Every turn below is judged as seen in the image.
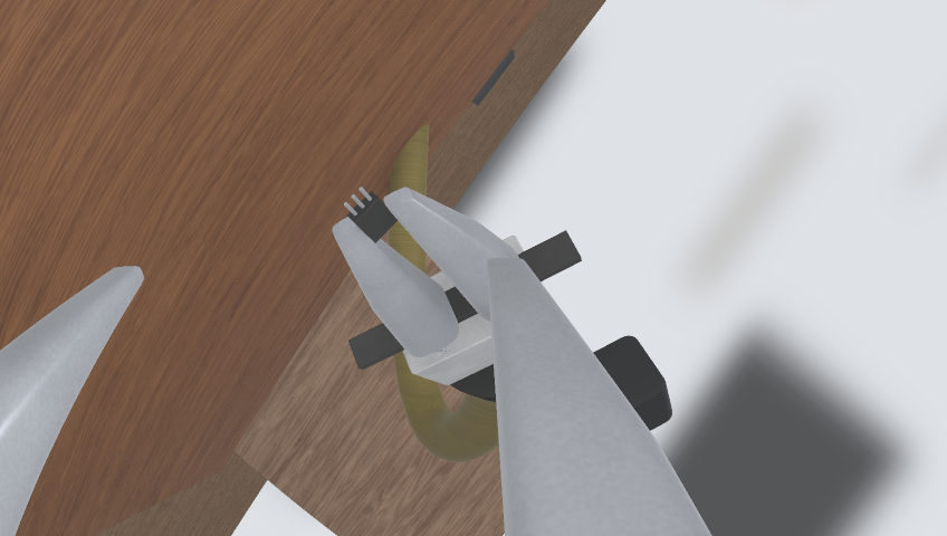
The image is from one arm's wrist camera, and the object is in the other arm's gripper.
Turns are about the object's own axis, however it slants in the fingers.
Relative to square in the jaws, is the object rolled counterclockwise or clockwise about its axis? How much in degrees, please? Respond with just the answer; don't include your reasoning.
21 deg counterclockwise

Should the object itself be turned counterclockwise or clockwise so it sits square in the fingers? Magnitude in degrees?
21 deg clockwise
